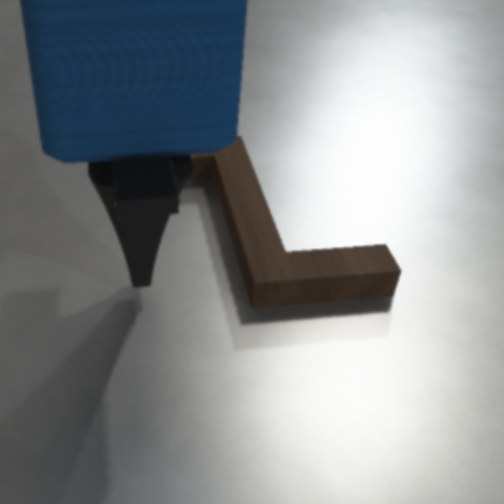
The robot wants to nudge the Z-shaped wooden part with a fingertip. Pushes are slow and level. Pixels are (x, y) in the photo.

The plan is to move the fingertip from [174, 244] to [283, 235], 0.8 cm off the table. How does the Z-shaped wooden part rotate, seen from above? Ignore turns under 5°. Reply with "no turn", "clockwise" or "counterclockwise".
counterclockwise
